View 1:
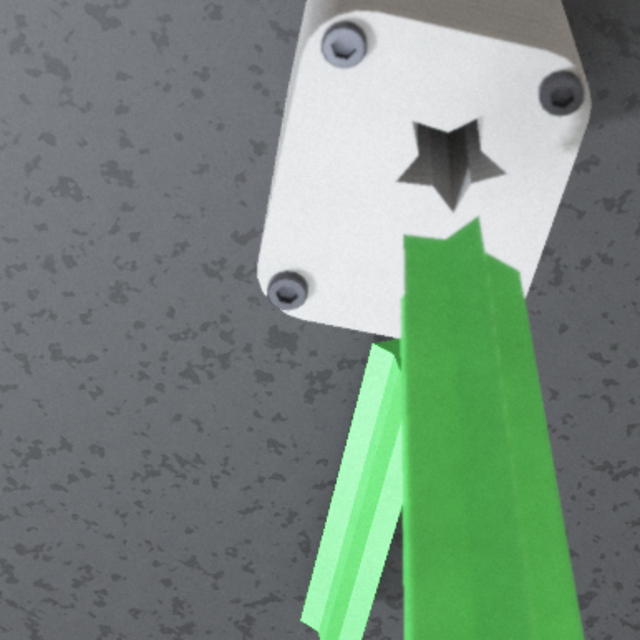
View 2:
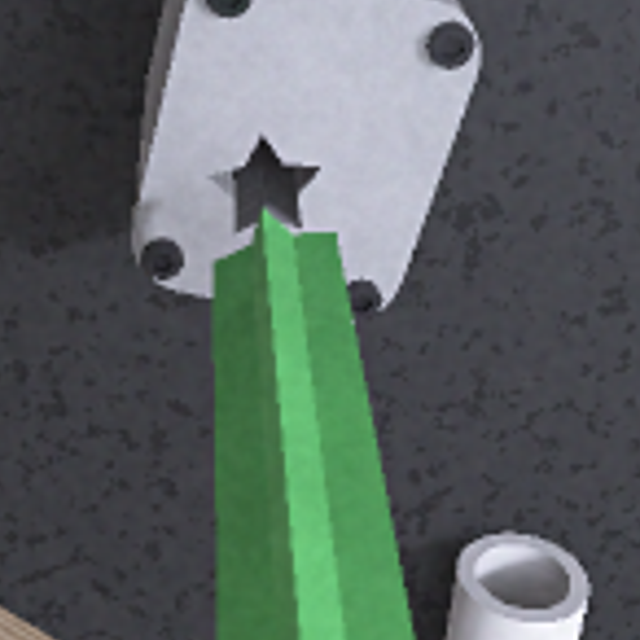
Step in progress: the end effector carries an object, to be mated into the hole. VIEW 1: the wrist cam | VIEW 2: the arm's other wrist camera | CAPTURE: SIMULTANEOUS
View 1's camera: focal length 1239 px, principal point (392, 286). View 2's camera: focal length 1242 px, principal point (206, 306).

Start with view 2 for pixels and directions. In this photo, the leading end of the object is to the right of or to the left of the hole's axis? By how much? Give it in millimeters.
0.7 mm right
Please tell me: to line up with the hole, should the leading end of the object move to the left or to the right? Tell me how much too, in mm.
0.7 mm left
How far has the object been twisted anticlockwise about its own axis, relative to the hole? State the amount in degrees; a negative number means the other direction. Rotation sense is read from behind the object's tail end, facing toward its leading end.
+11
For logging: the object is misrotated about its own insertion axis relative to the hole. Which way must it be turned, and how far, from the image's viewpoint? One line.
clockwise 11 degrees
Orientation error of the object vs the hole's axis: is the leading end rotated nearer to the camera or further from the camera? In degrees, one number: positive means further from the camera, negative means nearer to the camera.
-1
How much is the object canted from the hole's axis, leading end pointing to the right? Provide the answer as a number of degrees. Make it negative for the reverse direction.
0
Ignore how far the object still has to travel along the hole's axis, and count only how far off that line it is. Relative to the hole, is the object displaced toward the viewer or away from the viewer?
Toward the viewer
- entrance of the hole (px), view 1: (450, 161)
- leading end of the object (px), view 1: (454, 268)
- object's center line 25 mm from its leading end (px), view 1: (464, 379)
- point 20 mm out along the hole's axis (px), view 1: (455, 229)
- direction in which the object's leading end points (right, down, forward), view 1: [0.00, -0.53, 0.85]
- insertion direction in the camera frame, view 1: [0.00, -0.55, 0.84]
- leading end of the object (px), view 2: (278, 264)
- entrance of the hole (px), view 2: (265, 189)
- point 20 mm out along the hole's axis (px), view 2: (272, 251)
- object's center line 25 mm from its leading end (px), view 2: (290, 373)
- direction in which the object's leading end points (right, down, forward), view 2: [0.00, -0.53, 0.85]
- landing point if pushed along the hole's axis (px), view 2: (268, 177)
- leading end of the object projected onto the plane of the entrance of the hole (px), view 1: (447, 173)
